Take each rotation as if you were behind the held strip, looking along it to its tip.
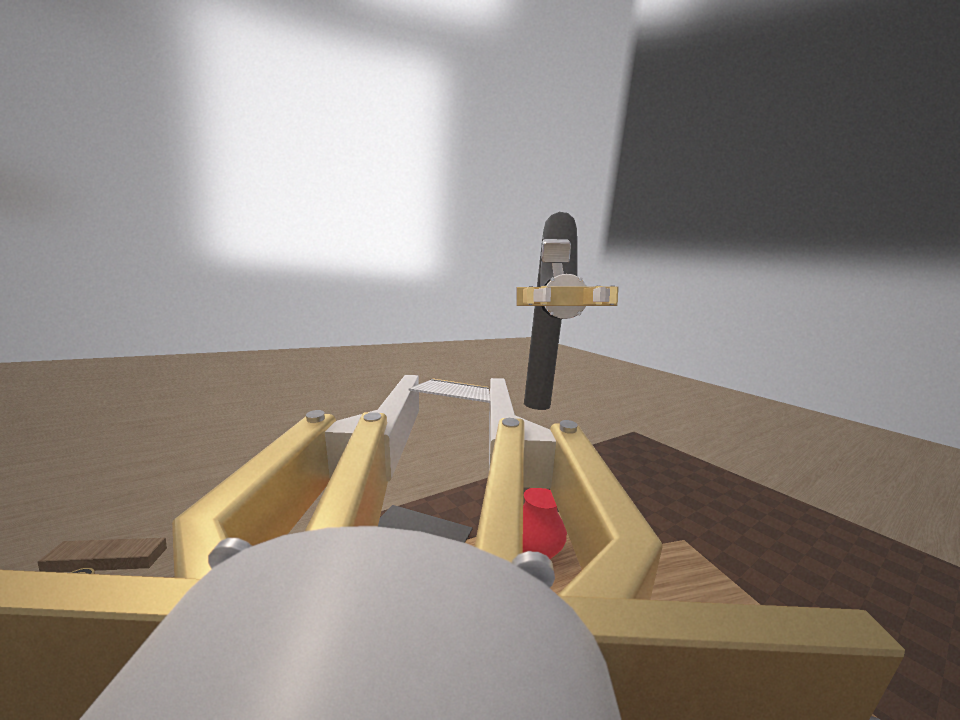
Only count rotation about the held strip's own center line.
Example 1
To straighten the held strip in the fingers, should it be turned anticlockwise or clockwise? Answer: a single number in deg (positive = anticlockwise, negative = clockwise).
6
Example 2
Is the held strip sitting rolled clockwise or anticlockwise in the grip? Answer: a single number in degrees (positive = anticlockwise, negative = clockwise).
-6
